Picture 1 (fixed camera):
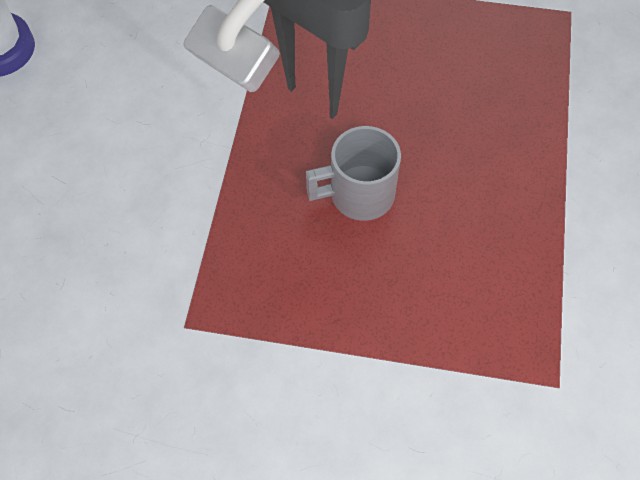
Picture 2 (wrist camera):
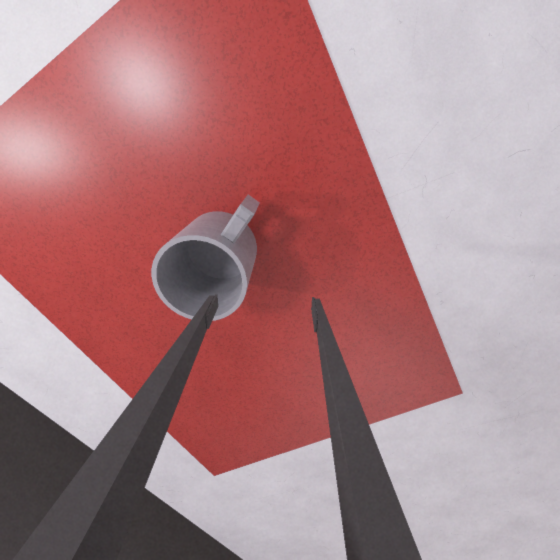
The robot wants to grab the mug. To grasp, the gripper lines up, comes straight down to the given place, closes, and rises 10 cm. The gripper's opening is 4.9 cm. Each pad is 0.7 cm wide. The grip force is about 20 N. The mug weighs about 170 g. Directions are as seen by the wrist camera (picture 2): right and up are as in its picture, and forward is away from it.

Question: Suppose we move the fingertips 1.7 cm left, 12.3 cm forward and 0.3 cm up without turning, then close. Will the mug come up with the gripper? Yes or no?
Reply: No

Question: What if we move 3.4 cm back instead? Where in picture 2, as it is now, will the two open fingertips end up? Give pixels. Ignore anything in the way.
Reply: (199, 306) and (320, 309)

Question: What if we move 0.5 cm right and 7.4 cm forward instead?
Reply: (244, 293) and (307, 295)

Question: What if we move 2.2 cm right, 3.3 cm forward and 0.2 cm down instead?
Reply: (264, 299) and (341, 301)

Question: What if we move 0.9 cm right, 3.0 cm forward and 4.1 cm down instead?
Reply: (243, 361) and (320, 364)
